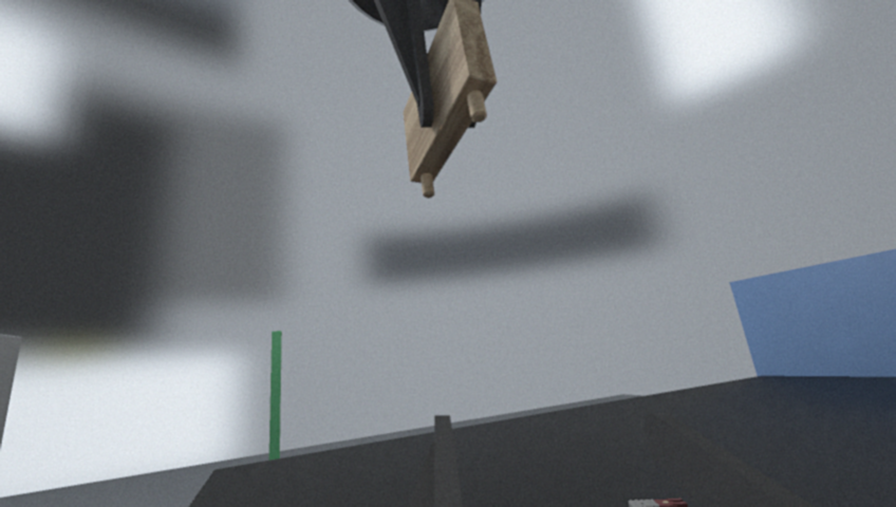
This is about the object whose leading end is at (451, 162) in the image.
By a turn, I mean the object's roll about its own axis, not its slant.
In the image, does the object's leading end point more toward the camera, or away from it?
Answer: Toward
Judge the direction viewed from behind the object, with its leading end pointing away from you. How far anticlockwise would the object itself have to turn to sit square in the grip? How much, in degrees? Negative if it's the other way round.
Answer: -13.8
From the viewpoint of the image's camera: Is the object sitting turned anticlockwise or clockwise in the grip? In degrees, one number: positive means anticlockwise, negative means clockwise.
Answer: -13.8
